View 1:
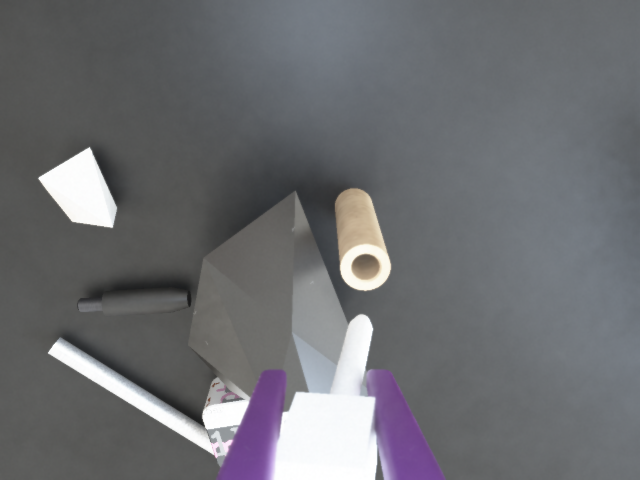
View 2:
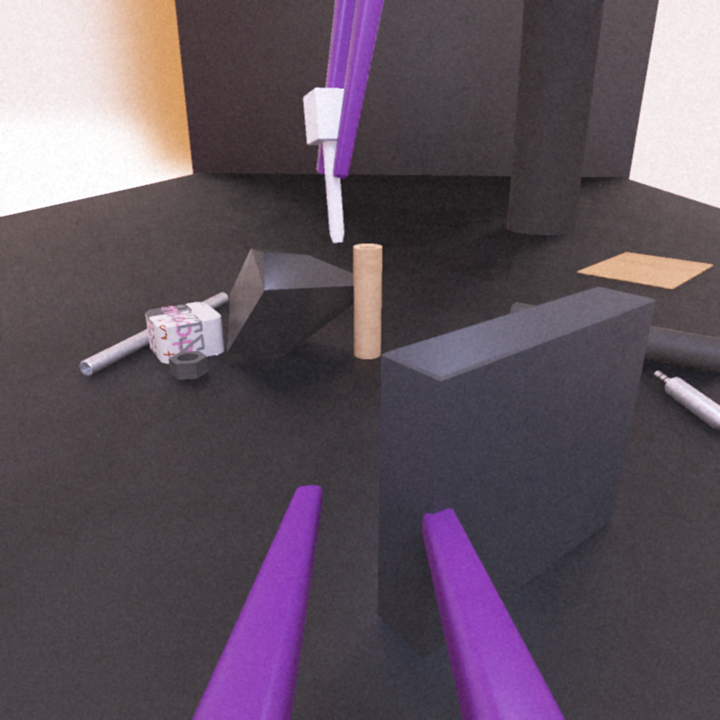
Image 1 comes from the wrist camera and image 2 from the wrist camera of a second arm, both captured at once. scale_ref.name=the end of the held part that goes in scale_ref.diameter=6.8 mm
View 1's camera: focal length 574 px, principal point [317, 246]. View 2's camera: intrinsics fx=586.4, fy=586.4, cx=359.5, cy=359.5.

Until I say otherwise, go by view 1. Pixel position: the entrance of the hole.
[365, 267]
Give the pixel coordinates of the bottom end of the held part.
[362, 321]
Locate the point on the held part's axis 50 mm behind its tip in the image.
[334, 436]
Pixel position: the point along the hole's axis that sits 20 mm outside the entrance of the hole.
[371, 299]
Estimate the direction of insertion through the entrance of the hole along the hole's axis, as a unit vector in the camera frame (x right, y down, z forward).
[0.00, -0.37, 0.93]
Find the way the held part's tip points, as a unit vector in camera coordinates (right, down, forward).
[0.19, -0.37, 0.91]
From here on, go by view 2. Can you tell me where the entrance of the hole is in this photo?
[367, 246]
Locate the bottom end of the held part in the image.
[337, 242]
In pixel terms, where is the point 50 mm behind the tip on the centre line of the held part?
[329, 133]
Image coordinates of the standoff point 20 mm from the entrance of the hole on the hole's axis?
[367, 205]
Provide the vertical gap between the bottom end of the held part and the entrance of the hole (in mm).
3 mm
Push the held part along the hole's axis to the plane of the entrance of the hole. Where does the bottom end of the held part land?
[337, 248]
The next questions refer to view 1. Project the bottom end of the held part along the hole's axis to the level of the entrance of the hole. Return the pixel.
[361, 316]
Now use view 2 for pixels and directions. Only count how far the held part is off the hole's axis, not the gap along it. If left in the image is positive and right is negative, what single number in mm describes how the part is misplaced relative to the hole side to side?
+15 mm
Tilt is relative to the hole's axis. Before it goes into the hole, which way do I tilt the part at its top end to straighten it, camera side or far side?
Camera side
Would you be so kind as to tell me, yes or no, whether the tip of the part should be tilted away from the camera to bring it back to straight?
Yes
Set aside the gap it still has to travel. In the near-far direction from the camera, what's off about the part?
It's too near the camera.
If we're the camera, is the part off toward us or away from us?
toward us
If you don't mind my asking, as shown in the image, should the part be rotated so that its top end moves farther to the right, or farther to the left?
Its top end should move 3.9° farther to the right.
